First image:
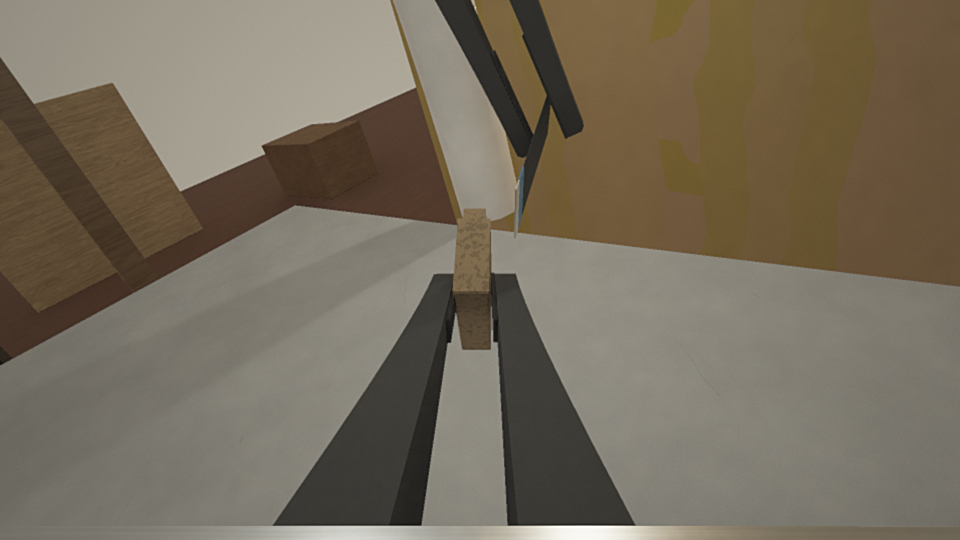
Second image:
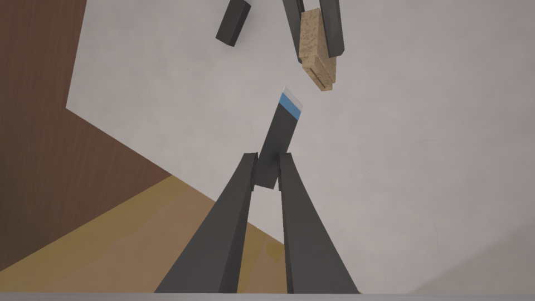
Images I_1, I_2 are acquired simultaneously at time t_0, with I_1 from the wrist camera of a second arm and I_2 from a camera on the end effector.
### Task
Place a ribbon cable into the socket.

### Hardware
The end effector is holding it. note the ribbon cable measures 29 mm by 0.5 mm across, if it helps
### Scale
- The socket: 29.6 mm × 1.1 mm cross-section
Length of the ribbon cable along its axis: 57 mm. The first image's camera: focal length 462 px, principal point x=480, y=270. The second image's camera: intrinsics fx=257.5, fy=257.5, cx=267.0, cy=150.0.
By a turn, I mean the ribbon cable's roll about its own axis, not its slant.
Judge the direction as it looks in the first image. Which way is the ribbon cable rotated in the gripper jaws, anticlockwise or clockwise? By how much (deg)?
28° clockwise
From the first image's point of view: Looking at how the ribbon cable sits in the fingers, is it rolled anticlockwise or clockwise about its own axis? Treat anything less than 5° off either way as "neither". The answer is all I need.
Clockwise
